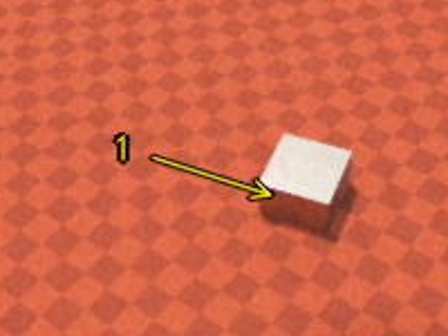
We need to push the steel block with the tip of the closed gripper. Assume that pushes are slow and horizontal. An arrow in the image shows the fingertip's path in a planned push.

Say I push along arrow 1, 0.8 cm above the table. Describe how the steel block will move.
It slides, and turns counterclockwise by about 15° (seen from above).
